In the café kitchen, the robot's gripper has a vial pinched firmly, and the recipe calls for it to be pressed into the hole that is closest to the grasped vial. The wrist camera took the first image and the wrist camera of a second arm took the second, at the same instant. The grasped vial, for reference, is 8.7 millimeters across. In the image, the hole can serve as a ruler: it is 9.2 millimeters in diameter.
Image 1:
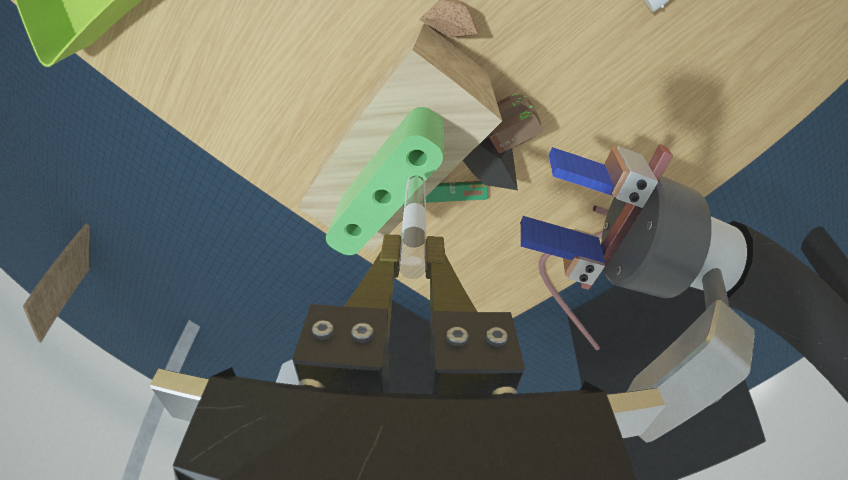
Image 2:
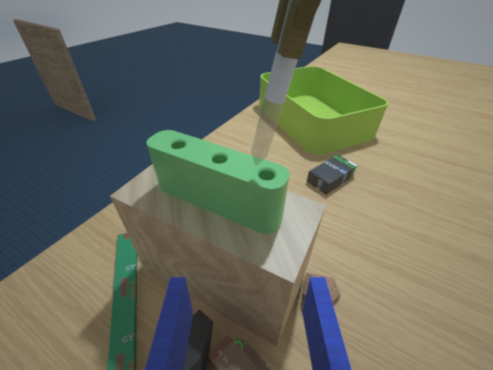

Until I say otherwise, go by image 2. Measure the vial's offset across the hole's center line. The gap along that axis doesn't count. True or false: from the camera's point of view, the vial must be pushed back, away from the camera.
True

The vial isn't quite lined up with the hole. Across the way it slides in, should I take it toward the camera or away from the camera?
away

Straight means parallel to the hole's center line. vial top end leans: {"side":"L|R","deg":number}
{"side":"R","deg":10.4}

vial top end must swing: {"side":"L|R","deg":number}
{"side":"L","deg":10.4}

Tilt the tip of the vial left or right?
Right

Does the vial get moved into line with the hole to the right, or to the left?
right

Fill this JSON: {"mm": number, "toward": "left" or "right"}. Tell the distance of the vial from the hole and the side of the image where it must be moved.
{"mm": 5.9, "toward": "right"}

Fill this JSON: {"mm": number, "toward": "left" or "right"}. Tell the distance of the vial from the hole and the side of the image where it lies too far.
{"mm": 5.9, "toward": "left"}
